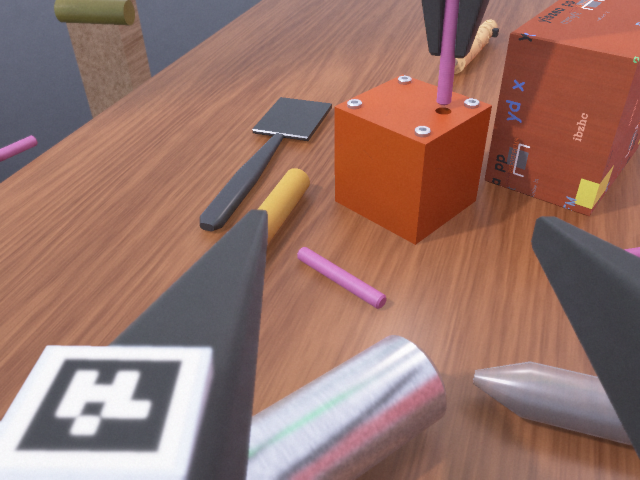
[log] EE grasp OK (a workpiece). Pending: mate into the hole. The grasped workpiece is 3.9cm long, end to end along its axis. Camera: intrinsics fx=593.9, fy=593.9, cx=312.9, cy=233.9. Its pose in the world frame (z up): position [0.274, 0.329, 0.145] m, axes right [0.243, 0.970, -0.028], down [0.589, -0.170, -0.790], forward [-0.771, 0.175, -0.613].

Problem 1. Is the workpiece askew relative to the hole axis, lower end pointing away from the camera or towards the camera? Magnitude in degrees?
3° towards
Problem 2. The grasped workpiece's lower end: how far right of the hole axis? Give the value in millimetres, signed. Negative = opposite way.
0
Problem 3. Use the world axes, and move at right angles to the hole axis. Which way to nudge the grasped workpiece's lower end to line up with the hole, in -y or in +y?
-y
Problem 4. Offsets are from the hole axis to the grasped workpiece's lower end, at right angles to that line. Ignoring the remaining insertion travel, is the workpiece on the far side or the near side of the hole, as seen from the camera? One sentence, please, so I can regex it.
It is on the far side.
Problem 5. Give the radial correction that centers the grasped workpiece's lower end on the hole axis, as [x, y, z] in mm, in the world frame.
[3.1, -1.3, 0.0]
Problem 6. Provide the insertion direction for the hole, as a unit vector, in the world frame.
[0.00, 0.00, -1.00]
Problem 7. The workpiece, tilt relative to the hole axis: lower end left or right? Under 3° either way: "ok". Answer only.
ok
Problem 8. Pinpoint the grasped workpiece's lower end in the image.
[443, 103]
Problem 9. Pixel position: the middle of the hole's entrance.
[443, 110]
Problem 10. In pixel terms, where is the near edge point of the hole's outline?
[442, 114]
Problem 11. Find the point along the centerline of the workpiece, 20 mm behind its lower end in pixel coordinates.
[448, 50]
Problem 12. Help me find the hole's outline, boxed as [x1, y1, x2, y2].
[435, 107, 451, 114]
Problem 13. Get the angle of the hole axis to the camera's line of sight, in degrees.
64
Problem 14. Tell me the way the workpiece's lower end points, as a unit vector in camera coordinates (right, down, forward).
[0.03, 0.83, 0.56]
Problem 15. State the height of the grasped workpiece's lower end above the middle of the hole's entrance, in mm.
2
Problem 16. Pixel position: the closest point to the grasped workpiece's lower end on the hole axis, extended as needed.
[443, 107]
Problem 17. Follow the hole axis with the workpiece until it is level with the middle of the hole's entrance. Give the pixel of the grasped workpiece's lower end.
[443, 107]
